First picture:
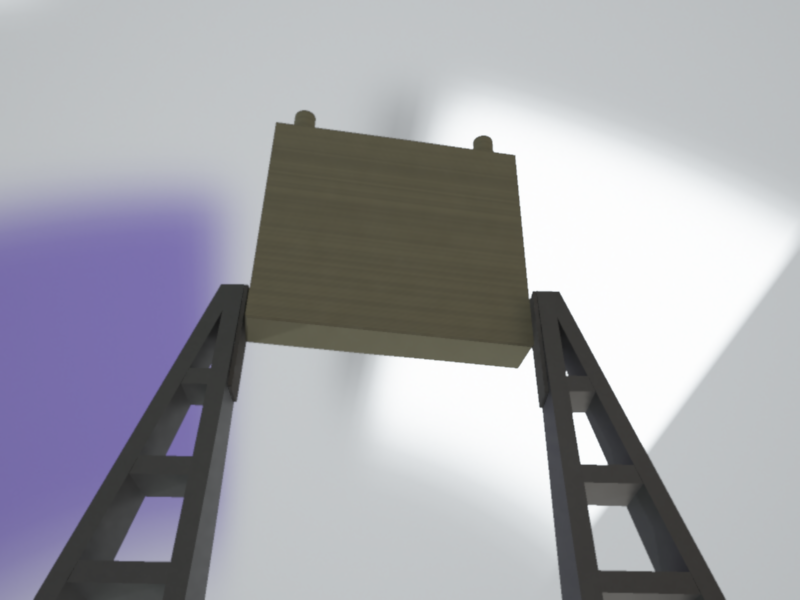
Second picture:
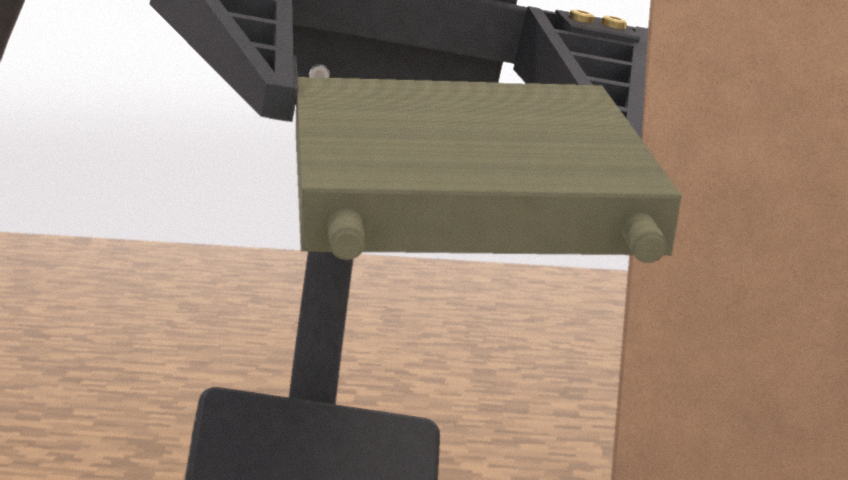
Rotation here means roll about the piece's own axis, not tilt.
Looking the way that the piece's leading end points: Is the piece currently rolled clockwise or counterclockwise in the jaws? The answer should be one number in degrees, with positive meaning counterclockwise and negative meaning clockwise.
-8

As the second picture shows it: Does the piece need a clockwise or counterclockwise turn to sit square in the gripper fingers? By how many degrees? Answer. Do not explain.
clockwise, 8°

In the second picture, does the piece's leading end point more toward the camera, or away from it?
toward

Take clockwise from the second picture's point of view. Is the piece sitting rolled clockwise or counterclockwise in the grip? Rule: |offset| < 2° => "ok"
counterclockwise
